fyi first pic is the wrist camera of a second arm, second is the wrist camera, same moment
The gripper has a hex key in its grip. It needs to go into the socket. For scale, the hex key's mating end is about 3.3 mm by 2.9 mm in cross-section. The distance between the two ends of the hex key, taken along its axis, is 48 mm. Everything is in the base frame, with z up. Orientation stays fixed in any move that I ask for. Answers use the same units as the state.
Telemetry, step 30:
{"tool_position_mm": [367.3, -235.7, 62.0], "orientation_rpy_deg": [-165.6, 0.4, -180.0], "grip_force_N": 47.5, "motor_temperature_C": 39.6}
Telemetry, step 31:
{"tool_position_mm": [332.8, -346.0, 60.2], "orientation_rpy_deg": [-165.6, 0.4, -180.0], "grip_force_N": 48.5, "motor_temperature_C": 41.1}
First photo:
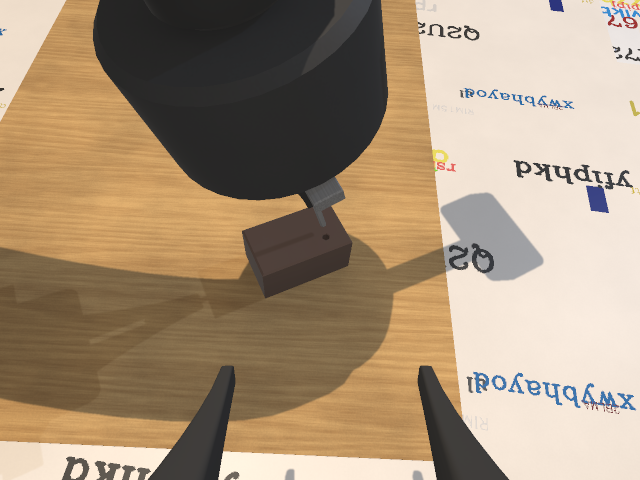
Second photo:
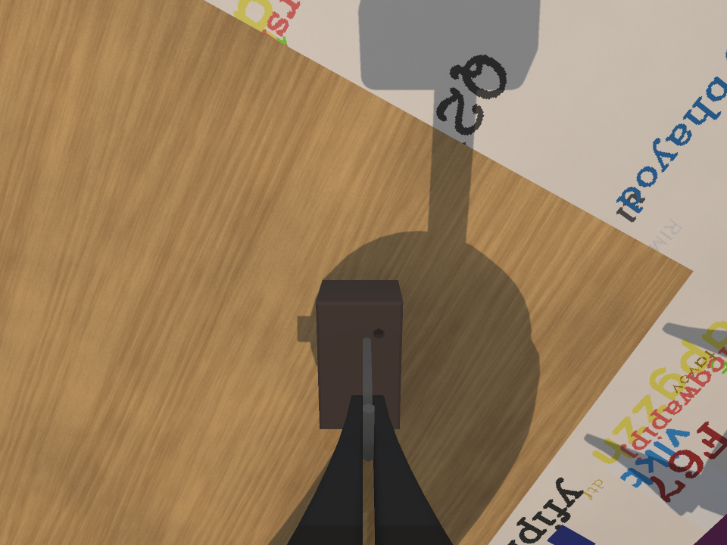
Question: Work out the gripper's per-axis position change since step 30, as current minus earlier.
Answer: [-34.5, -110.3, -1.8]
